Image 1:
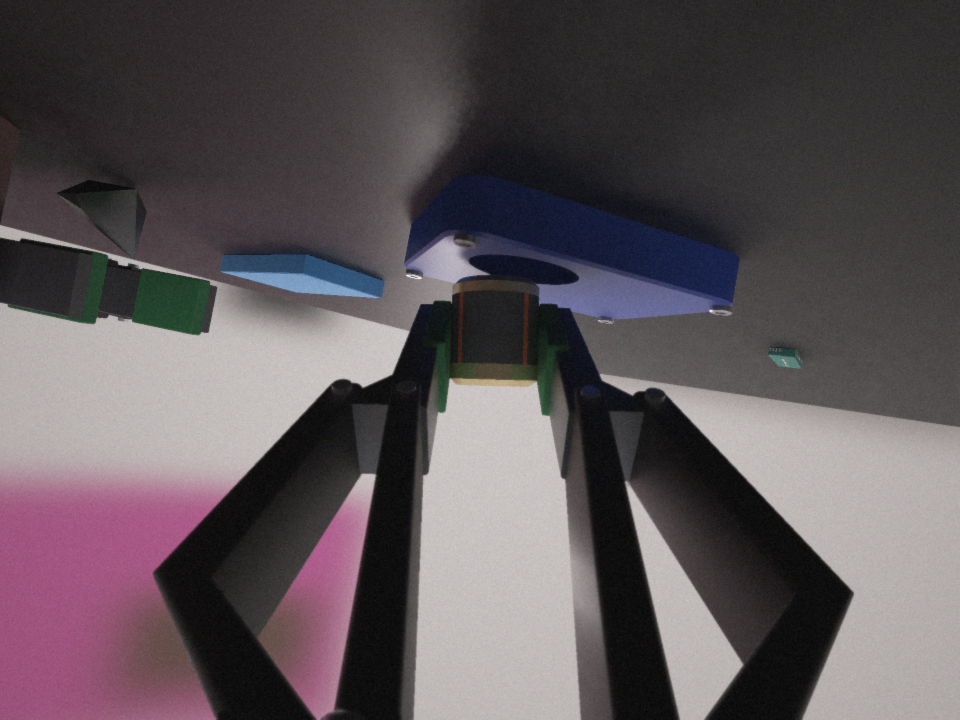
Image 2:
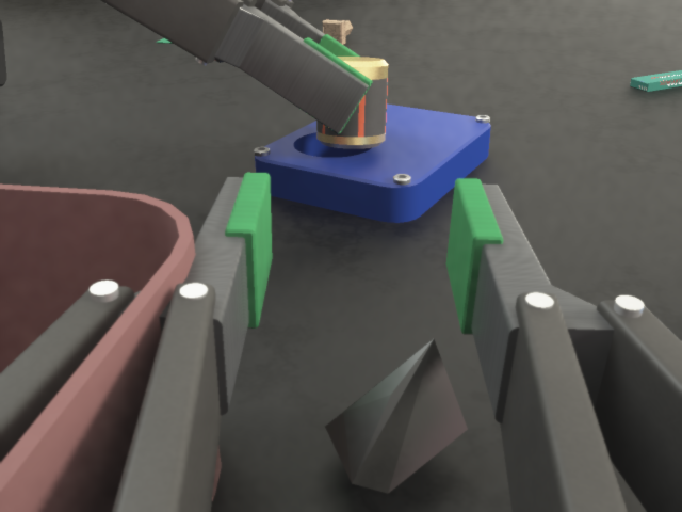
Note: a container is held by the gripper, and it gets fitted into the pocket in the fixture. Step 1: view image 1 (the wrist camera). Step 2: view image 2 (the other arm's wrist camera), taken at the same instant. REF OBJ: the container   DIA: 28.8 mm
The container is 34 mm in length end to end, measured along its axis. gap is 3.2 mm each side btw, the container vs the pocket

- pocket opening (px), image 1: [523, 270]
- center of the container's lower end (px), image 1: [496, 282]
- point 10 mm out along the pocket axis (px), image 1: [517, 302]
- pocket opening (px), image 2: [333, 143]
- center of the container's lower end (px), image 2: [350, 143]
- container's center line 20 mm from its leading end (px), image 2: [352, 94]
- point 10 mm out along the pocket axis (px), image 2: [333, 121]
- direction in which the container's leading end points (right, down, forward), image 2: [-0.02, 0.94, 0.33]
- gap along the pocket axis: 3.3 mm
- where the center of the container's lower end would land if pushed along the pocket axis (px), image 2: [350, 150]
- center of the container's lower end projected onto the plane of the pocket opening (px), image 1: [497, 272]
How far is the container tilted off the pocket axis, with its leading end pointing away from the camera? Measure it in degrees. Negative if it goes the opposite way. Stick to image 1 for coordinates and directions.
0
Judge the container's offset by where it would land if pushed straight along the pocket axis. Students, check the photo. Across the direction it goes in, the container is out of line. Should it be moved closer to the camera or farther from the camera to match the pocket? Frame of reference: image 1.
Closer
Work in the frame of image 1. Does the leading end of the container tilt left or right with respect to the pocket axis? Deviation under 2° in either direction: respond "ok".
left
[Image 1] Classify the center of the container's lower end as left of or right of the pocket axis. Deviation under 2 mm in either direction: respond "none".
left
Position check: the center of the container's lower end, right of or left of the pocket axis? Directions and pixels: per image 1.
left
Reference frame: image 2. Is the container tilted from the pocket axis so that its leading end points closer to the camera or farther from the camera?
closer
